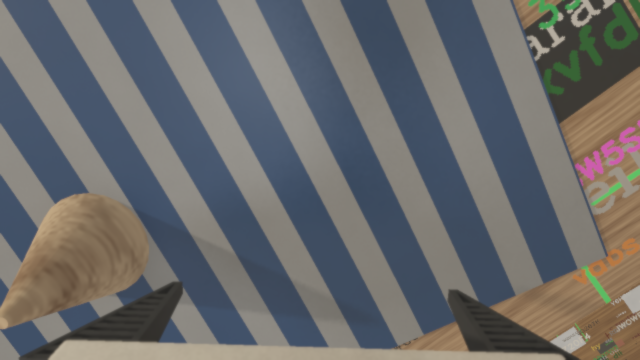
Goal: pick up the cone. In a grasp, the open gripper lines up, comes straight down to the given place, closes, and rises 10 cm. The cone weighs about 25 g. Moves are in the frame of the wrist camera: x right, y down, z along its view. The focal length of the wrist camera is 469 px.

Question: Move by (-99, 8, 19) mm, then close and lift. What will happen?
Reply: It's held firmly, and lifts cleanly.
